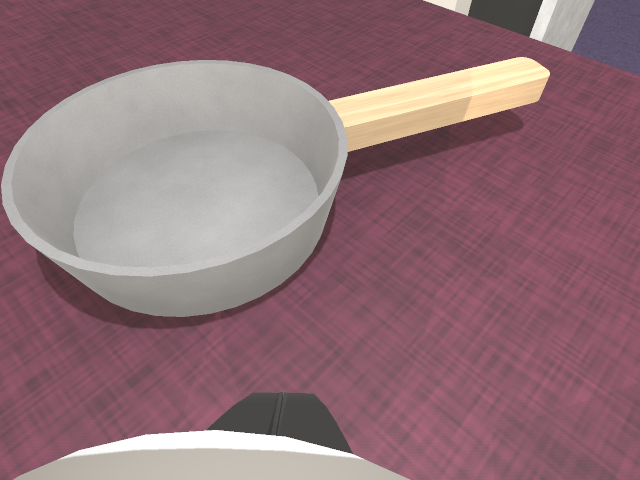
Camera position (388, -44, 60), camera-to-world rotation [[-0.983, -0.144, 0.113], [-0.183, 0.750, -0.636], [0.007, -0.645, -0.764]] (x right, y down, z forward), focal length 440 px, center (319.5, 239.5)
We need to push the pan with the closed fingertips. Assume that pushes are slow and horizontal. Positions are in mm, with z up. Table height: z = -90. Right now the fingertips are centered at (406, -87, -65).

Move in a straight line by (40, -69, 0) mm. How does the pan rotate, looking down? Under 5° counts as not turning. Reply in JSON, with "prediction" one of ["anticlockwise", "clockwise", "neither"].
{"prediction": "neither"}

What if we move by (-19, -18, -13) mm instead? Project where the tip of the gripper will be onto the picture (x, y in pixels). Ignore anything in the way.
(355, 372)

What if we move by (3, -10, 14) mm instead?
(278, 342)

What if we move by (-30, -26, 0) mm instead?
(397, 337)

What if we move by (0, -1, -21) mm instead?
(287, 422)
